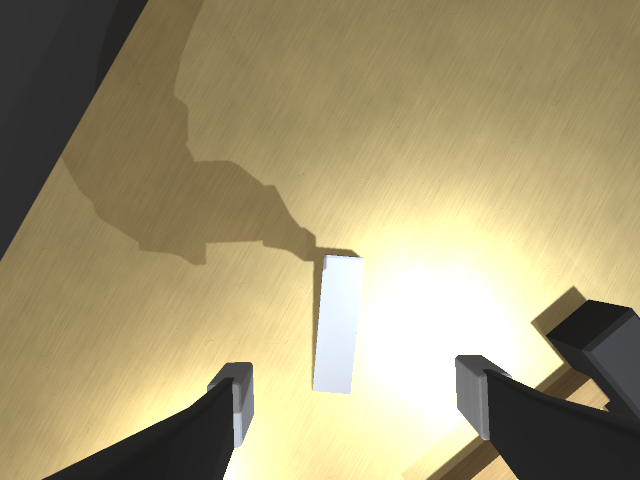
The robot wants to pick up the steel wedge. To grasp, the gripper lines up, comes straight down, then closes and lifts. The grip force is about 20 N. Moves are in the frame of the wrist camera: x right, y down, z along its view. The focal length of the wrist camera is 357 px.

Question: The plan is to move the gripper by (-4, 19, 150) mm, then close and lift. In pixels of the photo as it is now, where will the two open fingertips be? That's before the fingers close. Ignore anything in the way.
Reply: (285, 332) and (377, 329)

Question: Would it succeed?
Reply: No.
